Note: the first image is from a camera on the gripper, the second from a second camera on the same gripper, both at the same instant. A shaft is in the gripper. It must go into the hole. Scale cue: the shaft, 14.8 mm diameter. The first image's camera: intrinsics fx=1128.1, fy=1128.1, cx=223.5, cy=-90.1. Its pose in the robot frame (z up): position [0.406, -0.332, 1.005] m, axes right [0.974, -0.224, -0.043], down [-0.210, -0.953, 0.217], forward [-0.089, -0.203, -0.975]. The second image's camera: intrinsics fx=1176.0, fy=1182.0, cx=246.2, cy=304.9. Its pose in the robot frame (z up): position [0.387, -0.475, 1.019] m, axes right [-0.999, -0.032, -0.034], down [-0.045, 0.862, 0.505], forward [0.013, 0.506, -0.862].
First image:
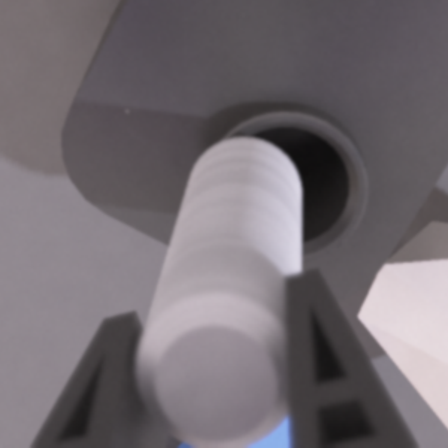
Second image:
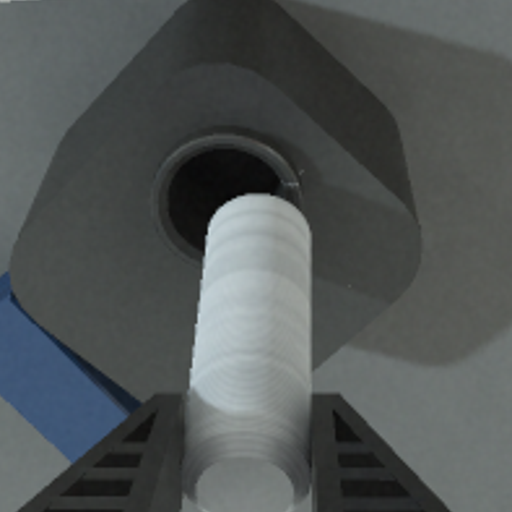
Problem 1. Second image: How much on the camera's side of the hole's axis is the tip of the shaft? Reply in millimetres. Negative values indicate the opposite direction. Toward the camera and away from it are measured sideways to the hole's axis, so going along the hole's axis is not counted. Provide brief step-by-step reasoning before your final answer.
The second image: leading end at (259, 230), hole at (226, 207)
The first image: leading end at (245, 187), hole at (285, 190)
Let g be the gap along the axis, d the offset away from the second image's camera, and s the offset to the right in the second image
s ≈ 5.1 mm
In the second image it looks 2.7 mm out along the axis: 0.44 g + 0.9 d - 0.03 s = 2.7
In the first image it looks -0.5 mm out along the axis: 0.45 g - 0.89 d + 0.13 s = -0.5
Solving: g = 1.9 mm, d = 2.3 mm
Answer: -2.3

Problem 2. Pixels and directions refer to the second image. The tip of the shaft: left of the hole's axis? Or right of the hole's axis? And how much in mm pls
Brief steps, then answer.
Leading end at (259, 230), hole at (226, 207)
Gap along the axis ≈ 1.9 mm
Pushed straight in, it lands at (259, 224)
Its miss has a component of 34.8 px right
Scale that way ≈ 6.88 px/mm
Offset = 34.8 / 6.88 = 5.1 mm
Answer: 5.1 mm right

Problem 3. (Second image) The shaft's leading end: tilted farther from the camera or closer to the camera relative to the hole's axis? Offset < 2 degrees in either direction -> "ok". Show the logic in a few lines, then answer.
If it were straight, the shaft would be seen about 27° from end-on
It's seen about 34° from end-on
Its tail end leans 34 - 27 = 7° farther from the camera, so its leading end points closer to the camera
Answer: Closer
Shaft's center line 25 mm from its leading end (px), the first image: (234, 263)
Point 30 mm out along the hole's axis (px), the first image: (288, 317)
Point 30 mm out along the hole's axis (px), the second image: (214, 314)
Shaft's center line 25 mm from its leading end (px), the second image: (253, 340)
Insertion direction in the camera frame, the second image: [0.03, -0.51, 0.86]
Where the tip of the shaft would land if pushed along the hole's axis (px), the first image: (245, 180)

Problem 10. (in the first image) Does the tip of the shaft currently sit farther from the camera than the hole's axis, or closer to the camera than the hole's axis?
Closer

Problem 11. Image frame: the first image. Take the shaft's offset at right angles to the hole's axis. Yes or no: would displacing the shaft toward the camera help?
No
